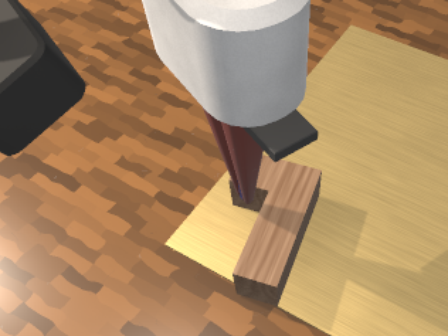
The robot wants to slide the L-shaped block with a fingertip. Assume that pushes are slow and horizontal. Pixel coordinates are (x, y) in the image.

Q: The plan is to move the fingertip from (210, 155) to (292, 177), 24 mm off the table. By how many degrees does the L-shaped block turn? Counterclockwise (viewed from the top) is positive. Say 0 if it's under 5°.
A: -32
